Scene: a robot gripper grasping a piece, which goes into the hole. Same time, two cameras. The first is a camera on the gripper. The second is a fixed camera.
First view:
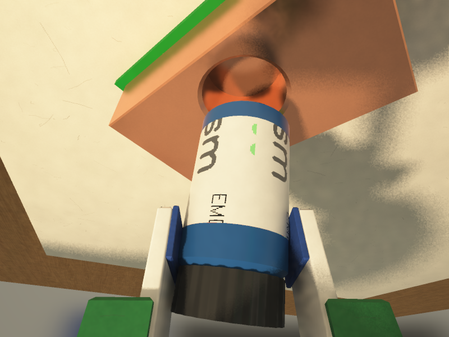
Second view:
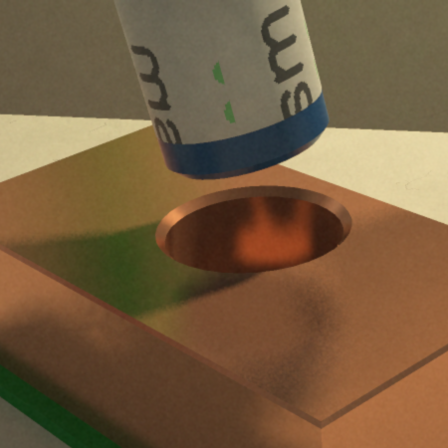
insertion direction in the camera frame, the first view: [0.04, -0.79, 0.61]
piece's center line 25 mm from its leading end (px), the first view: x=240, y=182
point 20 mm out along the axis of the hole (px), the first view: x=244, y=130
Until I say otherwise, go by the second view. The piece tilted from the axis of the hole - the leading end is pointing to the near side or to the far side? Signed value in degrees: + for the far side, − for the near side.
-4
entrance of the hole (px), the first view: x=243, y=98
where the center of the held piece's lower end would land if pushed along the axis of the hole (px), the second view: x=254, y=227
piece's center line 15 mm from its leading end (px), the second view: x=229, y=78
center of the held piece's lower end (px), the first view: x=245, y=126
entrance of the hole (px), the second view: x=253, y=226
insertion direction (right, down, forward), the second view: [0.08, 0.87, 0.49]
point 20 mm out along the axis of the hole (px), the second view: x=246, y=137
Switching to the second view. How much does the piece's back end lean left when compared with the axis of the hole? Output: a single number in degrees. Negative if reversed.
11
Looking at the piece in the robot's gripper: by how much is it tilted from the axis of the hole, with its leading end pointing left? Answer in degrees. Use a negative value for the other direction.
-11
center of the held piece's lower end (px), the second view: x=248, y=148
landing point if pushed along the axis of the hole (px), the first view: x=245, y=98
